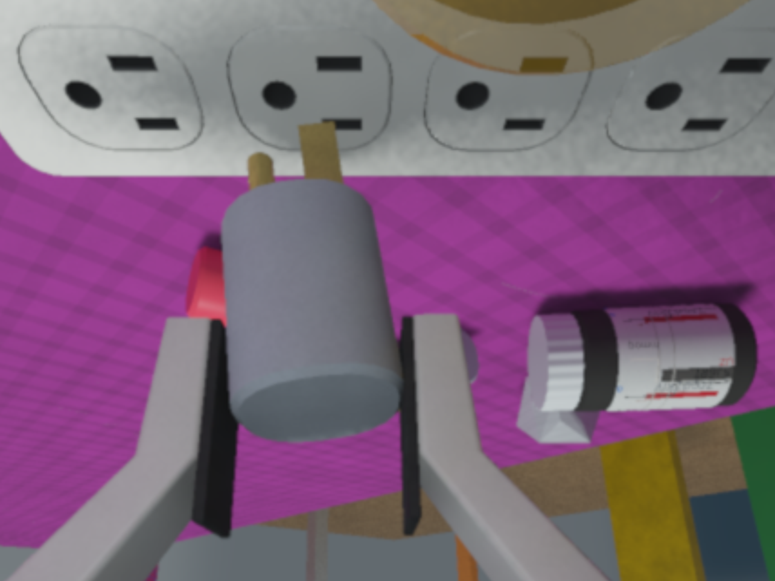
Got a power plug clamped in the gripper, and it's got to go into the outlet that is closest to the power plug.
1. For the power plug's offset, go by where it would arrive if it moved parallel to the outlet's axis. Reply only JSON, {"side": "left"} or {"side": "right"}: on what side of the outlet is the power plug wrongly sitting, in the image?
{"side": "left"}
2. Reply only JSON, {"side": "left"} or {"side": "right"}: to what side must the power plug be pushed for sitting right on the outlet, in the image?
{"side": "right"}
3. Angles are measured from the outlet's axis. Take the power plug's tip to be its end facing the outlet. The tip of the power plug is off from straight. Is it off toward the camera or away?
away
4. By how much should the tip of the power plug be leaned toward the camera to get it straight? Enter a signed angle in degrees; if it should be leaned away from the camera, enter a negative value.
4°
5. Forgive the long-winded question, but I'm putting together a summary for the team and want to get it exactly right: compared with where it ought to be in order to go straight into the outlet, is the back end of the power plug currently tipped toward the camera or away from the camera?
Toward
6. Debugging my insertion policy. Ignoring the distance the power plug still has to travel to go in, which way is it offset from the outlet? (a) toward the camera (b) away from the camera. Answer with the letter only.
b
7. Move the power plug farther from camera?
No
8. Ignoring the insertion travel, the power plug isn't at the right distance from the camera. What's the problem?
It's too far from the camera.
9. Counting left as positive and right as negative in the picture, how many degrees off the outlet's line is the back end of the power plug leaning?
-7°
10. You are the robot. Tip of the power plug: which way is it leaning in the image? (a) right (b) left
b
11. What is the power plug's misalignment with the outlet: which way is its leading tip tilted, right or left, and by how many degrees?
Left, 7 degrees
